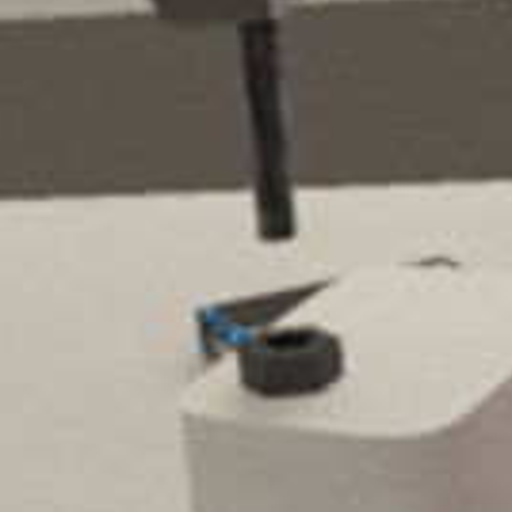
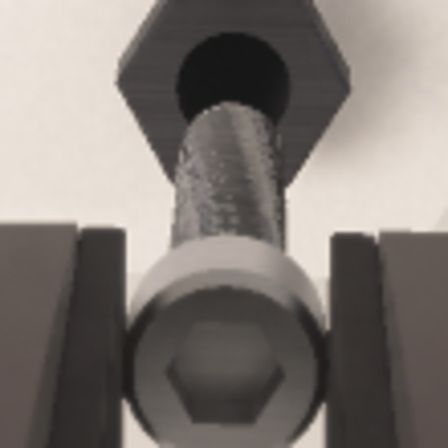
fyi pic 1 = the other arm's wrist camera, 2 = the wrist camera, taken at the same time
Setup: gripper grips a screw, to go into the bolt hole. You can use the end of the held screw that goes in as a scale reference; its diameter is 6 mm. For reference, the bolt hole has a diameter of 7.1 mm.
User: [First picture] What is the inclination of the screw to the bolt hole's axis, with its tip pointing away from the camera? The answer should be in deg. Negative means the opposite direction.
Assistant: 0
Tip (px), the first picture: x=278, y=237
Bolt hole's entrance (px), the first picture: x=288, y=340
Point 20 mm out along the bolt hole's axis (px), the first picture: x=274, y=202
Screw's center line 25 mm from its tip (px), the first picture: x=259, y=58
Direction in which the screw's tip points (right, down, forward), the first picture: [0.10, 0.94, 0.33]
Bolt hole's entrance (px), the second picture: x=233, y=88
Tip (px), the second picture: x=231, y=152
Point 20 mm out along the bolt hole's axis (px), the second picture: x=231, y=177
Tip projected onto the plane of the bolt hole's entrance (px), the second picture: x=233, y=87
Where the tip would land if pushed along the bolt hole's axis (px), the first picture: x=288, y=340
